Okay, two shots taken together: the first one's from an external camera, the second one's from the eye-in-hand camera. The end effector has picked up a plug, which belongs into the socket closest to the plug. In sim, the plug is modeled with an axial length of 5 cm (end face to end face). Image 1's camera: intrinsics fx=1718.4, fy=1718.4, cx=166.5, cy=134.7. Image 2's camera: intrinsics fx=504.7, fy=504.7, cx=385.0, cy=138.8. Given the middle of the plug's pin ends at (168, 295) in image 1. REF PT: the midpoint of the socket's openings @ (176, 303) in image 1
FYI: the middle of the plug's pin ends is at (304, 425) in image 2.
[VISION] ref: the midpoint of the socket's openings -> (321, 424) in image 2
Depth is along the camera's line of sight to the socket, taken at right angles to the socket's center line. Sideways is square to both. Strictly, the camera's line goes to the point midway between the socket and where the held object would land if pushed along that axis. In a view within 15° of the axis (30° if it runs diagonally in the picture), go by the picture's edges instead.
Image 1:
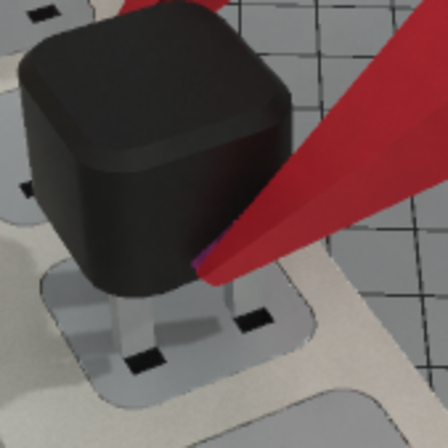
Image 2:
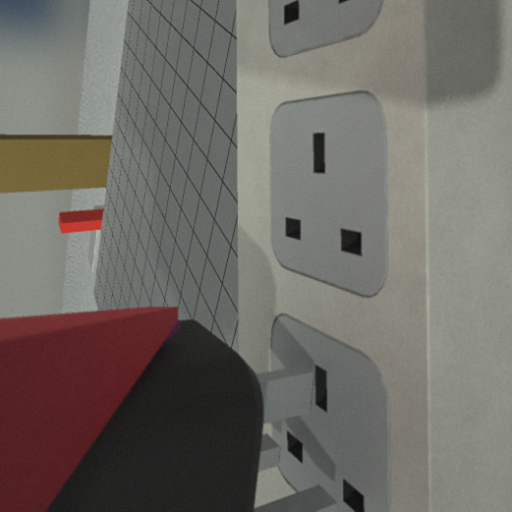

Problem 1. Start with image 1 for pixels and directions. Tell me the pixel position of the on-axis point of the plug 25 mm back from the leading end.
(160, 189)
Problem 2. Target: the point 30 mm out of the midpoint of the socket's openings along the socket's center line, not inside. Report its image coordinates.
(178, 189)
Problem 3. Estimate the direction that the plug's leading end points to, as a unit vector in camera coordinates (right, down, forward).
[0.06, 0.80, 0.60]
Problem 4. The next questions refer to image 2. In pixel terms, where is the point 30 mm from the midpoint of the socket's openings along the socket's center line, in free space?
(171, 489)
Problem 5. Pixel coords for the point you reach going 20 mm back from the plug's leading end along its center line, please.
(209, 451)
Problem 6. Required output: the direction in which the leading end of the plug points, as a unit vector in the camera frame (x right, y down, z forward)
[0.76, 0.13, 0.63]
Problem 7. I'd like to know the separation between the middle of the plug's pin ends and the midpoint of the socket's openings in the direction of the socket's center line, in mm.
2.9 mm
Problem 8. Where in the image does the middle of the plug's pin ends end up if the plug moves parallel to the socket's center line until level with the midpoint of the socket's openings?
(317, 420)
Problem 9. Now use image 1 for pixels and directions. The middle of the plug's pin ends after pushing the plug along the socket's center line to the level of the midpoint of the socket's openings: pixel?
(168, 306)
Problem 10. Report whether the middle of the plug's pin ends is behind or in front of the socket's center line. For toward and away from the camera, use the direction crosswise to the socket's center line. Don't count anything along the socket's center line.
In front
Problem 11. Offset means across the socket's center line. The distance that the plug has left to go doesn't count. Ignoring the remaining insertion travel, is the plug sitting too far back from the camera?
No.
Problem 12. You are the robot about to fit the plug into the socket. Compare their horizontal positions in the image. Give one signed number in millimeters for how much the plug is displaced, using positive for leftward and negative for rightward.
+1.5 mm
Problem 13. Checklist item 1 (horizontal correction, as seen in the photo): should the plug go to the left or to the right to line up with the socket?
Right
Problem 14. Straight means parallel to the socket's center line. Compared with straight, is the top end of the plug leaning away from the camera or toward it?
Away
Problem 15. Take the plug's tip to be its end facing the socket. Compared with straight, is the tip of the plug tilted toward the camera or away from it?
The tip is tilted 6° toward the camera.
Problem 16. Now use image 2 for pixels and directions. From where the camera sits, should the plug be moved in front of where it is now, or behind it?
in front
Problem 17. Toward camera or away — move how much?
1.3 mm toward the camera.
